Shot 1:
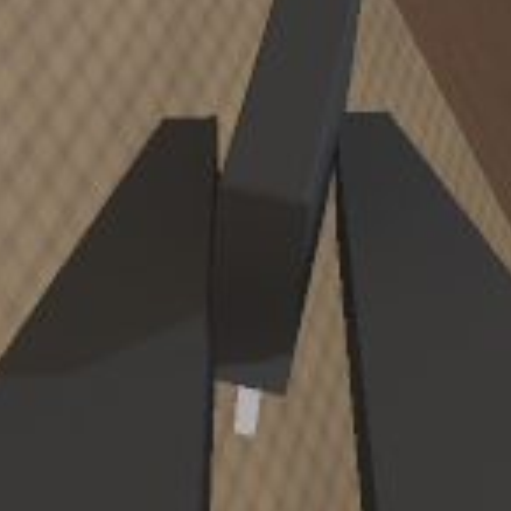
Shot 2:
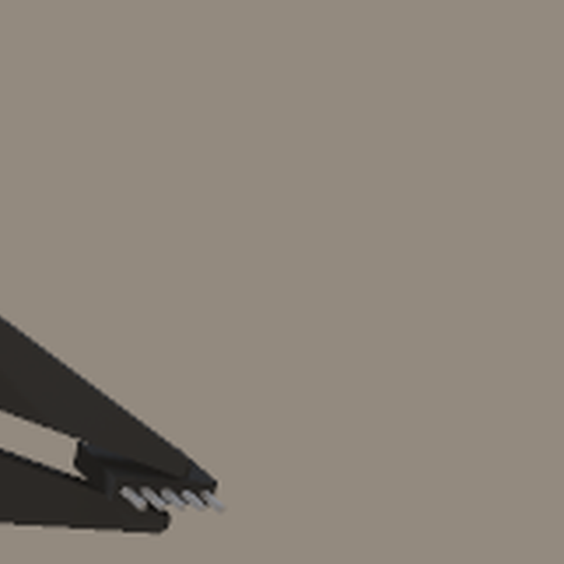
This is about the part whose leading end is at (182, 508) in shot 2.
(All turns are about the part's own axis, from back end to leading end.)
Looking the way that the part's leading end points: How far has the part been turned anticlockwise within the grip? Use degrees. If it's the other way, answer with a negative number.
-13.1
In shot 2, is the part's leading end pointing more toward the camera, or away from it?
toward
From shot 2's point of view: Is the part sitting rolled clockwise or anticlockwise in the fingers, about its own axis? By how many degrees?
13.1° anticlockwise
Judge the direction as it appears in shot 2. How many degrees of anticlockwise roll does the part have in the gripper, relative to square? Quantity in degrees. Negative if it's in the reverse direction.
13.1
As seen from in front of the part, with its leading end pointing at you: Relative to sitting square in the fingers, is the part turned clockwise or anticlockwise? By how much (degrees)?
13.1° anticlockwise
